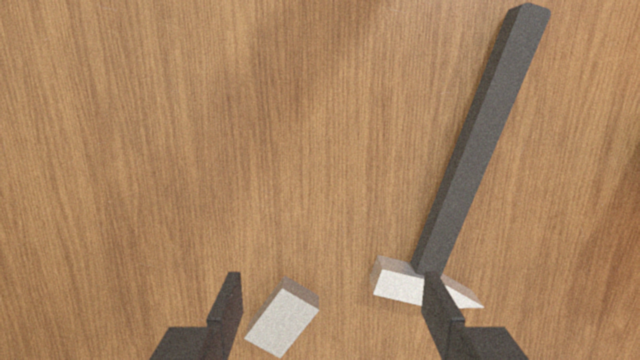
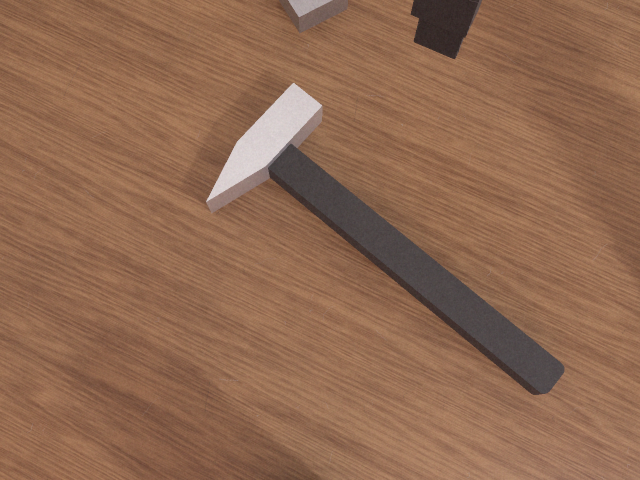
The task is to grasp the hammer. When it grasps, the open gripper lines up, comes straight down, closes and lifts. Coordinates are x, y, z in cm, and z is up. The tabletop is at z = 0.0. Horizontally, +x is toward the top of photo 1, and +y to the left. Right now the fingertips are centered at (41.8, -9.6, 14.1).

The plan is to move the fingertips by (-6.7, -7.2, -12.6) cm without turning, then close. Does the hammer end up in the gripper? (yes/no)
yes

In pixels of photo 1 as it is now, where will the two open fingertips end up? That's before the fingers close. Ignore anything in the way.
(362, 271) and (457, 271)

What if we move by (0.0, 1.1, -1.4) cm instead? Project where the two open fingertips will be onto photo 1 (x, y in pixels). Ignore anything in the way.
(226, 274) and (391, 274)

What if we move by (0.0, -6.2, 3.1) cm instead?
(390, 341) and (612, 341)
